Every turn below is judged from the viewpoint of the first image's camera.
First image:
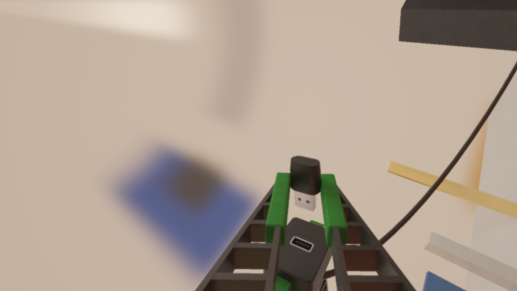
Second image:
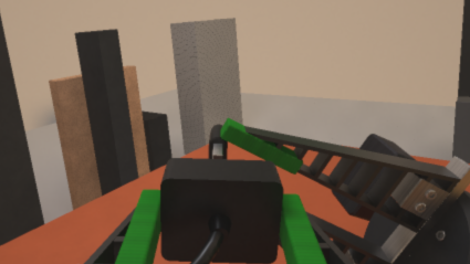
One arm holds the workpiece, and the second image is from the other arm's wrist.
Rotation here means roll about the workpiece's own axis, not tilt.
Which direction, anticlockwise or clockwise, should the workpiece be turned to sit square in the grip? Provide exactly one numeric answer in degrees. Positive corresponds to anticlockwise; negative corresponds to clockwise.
26
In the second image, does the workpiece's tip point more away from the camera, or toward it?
toward
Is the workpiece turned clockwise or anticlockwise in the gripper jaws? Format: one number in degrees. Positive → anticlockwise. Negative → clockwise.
-26
